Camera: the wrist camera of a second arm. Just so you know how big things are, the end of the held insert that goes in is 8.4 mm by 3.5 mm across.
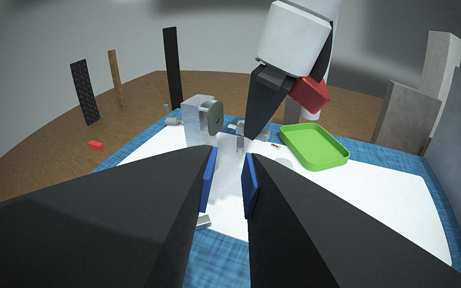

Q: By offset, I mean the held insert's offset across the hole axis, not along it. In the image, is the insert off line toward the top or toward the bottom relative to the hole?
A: Toward the bottom

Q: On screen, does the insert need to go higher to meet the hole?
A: Yes

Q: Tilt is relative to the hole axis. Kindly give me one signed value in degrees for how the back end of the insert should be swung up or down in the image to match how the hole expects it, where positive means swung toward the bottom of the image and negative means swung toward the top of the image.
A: -2°
